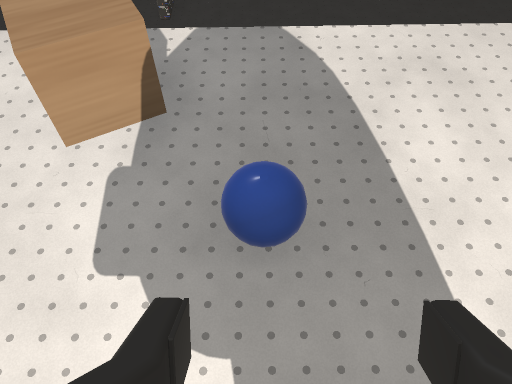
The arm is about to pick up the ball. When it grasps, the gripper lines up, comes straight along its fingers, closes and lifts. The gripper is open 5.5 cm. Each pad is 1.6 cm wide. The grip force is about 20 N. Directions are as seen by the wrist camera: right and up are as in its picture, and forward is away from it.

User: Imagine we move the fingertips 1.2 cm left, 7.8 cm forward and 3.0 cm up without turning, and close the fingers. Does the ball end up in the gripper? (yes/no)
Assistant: yes

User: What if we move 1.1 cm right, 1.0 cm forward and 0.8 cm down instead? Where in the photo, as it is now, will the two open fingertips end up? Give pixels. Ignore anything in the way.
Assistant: [238, 343] and [446, 346]

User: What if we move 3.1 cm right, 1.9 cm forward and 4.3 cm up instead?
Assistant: [307, 156] and [501, 157]

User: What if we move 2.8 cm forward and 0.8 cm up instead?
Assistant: [205, 272] and [383, 274]

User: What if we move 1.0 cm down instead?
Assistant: [190, 370] and [420, 373]
